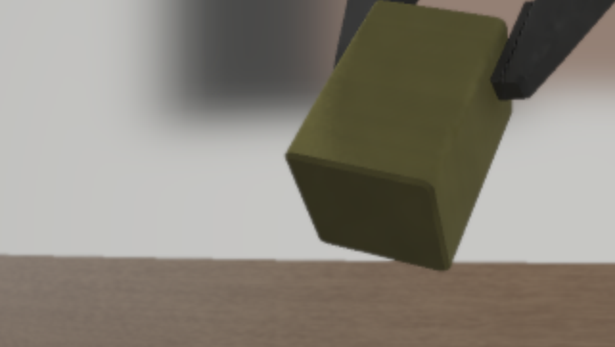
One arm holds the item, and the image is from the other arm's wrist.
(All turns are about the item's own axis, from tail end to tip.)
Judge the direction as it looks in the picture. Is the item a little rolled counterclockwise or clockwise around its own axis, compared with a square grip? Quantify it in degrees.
15° clockwise

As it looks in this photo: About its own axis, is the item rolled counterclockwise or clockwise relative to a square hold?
Clockwise

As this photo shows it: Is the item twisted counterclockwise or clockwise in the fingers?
Clockwise
